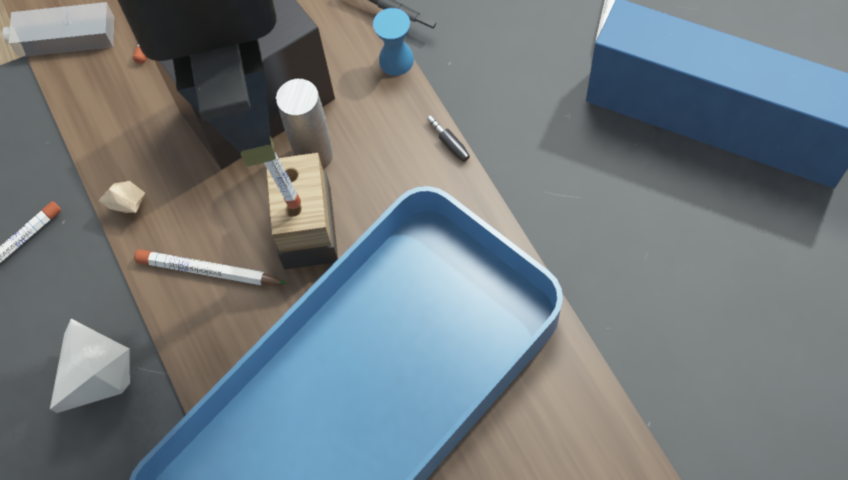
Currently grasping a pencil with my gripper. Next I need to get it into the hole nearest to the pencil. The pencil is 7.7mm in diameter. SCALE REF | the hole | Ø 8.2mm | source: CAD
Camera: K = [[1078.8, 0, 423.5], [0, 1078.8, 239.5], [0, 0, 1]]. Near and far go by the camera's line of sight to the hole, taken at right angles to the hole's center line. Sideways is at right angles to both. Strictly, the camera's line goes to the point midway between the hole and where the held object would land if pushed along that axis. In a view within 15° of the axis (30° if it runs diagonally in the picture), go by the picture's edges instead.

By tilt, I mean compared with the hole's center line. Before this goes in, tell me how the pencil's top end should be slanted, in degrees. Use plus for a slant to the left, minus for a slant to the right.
-5°
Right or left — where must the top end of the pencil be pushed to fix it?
It must be pushed to the right.
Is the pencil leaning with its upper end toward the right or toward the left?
Its upper end is leaning toward the left.
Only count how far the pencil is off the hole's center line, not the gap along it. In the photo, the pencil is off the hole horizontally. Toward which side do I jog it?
The left side
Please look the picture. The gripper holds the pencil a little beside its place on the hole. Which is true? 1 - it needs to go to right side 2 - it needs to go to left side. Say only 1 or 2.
2
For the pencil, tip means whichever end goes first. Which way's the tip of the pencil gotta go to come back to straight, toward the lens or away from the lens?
Away
